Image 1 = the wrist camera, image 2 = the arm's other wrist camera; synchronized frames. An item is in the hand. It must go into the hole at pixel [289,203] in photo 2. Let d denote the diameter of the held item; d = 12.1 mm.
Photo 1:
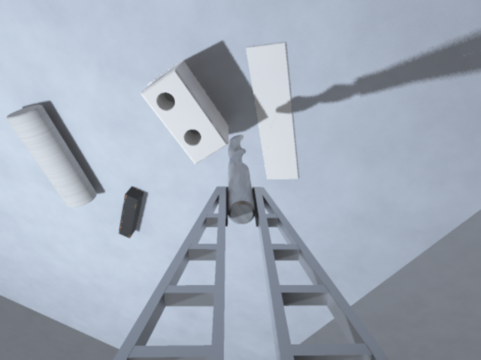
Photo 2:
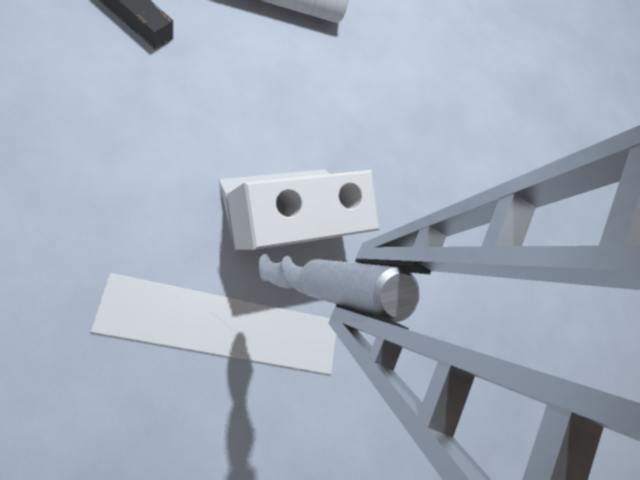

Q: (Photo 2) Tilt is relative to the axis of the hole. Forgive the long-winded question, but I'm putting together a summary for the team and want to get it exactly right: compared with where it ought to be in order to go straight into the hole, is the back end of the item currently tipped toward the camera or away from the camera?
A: Away
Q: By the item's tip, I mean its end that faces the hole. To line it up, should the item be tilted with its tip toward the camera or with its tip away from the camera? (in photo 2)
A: Tilt it 1.6° with its tip away from the camera.
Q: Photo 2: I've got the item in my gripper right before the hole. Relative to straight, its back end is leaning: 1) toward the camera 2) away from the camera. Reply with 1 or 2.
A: 2
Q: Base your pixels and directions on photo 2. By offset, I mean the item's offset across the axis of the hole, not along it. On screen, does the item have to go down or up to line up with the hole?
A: Up
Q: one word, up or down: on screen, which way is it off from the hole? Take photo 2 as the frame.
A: down
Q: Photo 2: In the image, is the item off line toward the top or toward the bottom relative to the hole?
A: Toward the bottom
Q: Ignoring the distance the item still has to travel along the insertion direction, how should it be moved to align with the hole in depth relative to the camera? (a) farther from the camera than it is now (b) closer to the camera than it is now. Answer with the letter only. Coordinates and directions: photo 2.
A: a
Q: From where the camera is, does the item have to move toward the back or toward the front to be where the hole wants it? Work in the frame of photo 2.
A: back
